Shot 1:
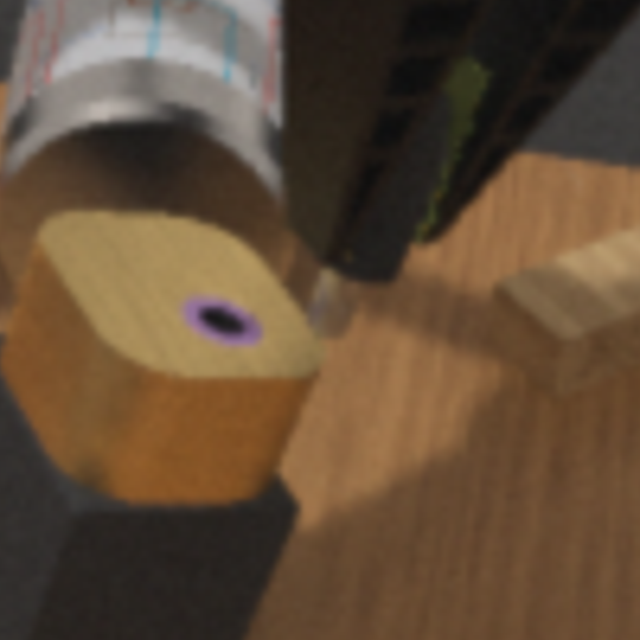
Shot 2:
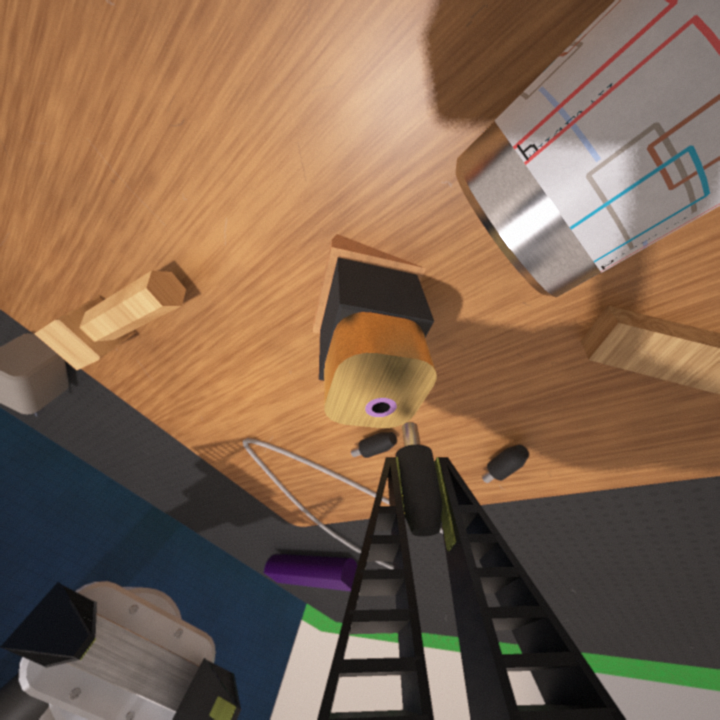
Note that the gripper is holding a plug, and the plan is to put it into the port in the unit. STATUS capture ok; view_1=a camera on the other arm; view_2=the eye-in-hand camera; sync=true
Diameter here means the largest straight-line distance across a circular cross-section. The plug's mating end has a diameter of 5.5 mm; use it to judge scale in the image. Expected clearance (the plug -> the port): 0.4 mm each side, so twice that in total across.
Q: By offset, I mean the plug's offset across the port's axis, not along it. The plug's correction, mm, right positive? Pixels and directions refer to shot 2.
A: -8.3 mm
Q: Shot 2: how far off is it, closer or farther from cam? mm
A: farther, 9.1 mm
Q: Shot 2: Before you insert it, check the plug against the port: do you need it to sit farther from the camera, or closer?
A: Closer
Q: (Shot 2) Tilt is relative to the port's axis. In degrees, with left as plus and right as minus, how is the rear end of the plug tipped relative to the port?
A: +2°
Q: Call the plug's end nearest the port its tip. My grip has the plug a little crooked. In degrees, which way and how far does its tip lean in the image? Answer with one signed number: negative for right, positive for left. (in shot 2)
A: -2°
